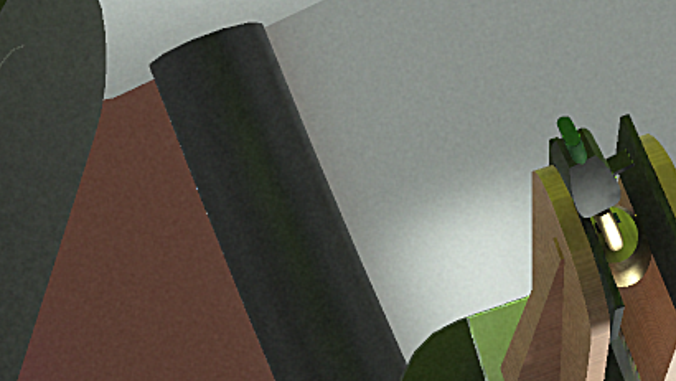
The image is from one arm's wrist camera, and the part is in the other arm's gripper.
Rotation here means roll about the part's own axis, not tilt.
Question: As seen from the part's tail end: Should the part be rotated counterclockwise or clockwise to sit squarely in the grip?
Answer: Counterclockwise
